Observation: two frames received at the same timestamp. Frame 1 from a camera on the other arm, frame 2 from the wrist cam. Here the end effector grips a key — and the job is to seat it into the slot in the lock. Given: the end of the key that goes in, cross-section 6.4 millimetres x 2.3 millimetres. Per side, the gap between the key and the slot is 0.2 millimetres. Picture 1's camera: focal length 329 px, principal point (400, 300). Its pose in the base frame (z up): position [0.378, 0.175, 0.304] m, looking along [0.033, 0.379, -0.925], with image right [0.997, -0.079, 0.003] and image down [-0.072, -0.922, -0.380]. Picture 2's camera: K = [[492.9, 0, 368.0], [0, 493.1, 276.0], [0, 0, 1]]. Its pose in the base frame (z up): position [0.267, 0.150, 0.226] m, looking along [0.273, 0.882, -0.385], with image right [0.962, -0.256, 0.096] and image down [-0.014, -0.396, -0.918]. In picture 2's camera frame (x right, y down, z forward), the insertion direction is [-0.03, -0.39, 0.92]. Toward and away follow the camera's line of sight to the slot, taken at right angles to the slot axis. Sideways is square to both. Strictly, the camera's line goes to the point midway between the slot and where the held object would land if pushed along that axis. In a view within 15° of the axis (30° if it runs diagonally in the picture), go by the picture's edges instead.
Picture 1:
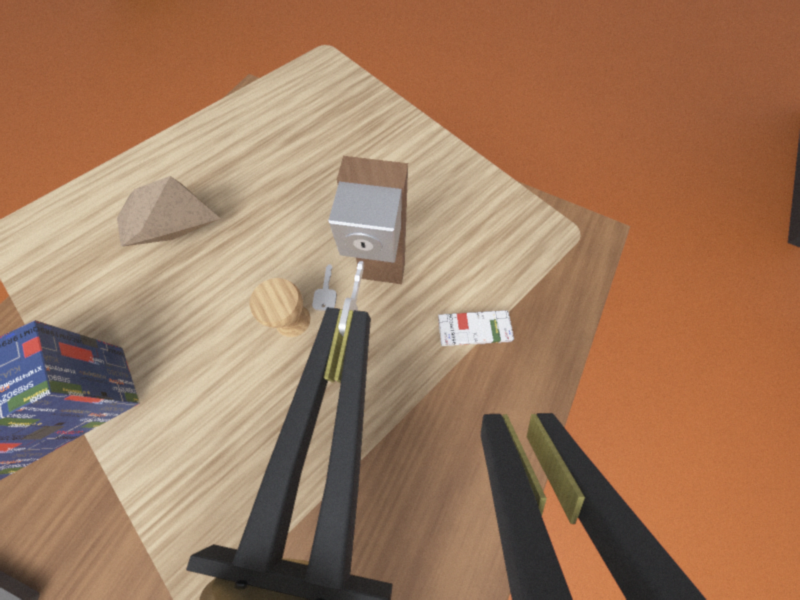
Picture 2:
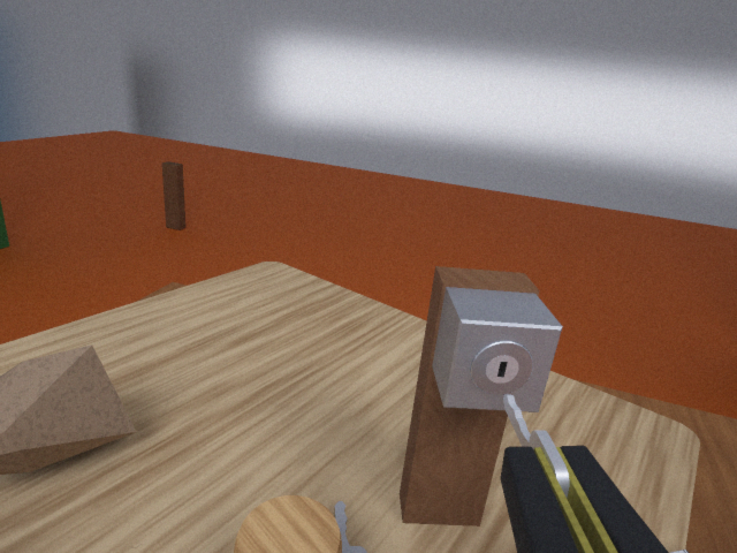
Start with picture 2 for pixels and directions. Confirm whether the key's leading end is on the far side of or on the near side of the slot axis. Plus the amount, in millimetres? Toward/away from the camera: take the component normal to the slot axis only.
far side, 4.8 mm
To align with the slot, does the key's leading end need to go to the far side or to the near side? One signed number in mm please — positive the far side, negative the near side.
-4.8
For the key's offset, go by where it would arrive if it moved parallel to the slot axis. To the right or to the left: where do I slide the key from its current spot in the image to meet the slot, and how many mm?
To the right, 2.9 mm
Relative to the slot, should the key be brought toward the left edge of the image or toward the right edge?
It should be brought toward the right edge.
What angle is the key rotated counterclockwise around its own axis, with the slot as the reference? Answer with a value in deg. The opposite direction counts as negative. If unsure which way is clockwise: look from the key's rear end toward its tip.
5
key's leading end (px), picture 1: (361, 262)
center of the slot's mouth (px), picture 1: (363, 244)
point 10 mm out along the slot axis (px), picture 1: (360, 259)
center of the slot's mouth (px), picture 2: (502, 369)
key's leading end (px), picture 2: (506, 396)
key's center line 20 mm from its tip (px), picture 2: (524, 434)
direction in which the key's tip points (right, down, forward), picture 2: [-0.03, -0.39, 0.92]
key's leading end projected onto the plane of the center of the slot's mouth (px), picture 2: (499, 381)
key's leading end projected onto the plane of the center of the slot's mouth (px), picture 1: (364, 249)
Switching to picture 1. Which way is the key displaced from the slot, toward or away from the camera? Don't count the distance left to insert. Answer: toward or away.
away
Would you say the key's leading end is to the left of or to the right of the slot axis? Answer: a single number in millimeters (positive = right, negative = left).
1.3
